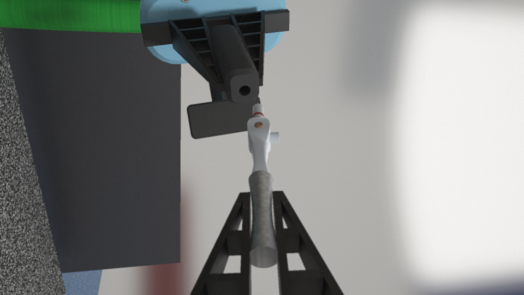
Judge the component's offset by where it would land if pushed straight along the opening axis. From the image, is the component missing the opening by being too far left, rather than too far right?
No
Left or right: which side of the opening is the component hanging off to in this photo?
right
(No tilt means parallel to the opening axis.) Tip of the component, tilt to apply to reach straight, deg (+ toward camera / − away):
9°
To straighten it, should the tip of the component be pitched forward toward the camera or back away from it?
The tip should be pitched forward toward the camera.
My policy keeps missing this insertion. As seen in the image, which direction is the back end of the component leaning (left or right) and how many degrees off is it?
Left, 9 degrees
